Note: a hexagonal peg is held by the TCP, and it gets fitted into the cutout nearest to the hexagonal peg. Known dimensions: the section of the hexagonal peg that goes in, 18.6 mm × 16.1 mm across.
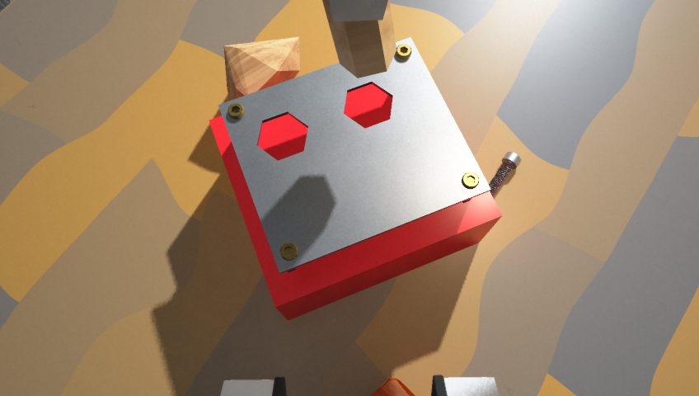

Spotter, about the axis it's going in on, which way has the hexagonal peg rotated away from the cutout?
Clockwise
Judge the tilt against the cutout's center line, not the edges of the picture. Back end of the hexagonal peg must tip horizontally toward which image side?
Right
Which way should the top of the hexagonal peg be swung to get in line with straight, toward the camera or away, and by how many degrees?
Toward the camera, 11°
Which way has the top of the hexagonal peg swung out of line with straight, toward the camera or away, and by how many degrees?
Away from the camera, 11°
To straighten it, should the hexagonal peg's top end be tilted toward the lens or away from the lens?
Toward the lens, 11 degrees.
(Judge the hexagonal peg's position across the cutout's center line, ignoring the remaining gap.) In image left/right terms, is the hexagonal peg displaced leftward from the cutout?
Yes
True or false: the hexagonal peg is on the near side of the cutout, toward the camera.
True
